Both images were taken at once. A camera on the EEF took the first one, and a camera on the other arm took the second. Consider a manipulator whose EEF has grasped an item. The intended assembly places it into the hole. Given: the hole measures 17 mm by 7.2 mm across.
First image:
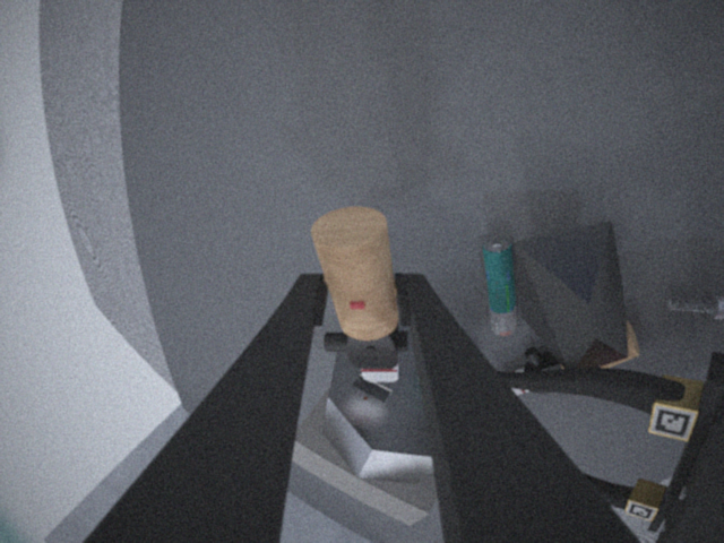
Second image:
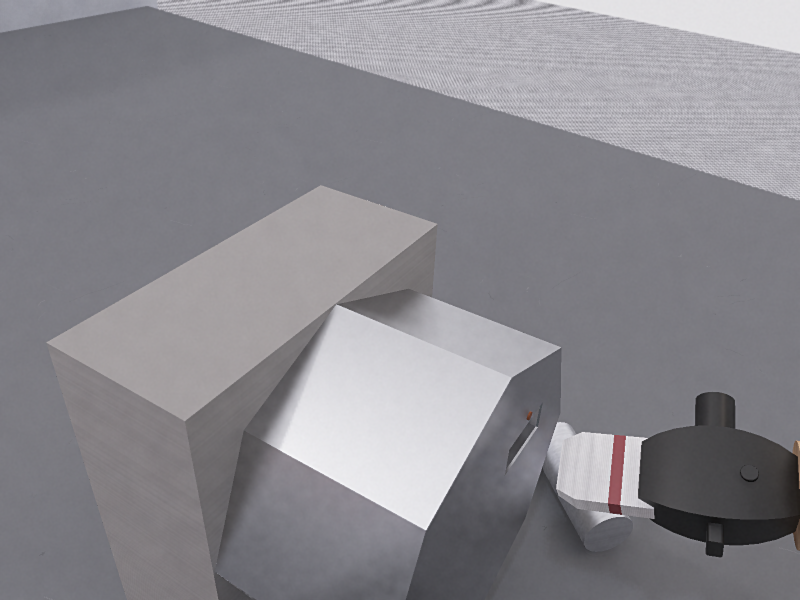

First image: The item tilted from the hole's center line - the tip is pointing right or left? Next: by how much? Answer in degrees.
right, 15 degrees
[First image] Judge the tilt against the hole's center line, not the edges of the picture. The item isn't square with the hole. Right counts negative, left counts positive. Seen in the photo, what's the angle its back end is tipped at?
15°
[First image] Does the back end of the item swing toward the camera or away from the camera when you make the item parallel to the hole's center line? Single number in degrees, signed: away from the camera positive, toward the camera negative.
11
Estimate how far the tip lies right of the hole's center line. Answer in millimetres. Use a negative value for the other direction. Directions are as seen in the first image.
3
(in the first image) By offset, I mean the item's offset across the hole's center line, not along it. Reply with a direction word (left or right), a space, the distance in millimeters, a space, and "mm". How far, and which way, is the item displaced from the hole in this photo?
right 3 mm
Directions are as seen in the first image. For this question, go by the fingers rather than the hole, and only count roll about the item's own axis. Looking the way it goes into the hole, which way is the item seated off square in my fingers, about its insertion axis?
Clockwise
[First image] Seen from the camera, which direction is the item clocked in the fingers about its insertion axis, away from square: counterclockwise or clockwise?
clockwise
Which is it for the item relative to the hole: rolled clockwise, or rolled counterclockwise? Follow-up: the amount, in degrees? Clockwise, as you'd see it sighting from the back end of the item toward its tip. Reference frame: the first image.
counterclockwise, 23 degrees
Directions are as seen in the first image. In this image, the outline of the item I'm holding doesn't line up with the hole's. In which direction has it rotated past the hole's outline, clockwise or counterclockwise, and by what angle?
Counterclockwise, 23°.
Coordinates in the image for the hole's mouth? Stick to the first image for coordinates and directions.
(372, 388)
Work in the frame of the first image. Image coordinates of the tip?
(382, 377)
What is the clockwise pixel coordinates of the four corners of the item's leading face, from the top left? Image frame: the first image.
(370, 374), (394, 374), (394, 381), (369, 381)
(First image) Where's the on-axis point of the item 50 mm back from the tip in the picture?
(367, 309)
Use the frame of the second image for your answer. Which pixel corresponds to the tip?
(560, 467)
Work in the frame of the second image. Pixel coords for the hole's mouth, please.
(524, 437)
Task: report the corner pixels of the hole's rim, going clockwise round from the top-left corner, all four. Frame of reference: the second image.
(542, 404), (537, 427), (505, 473), (509, 449)
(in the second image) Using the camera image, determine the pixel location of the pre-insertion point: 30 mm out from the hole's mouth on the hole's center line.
(658, 498)
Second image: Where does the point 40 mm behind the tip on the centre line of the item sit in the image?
(769, 491)
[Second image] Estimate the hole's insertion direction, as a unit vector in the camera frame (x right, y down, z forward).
[-0.84, -0.33, 0.42]
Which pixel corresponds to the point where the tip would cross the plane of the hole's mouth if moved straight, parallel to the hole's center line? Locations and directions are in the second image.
(518, 448)
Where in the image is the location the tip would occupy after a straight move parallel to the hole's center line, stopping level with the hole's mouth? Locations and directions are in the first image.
(378, 389)
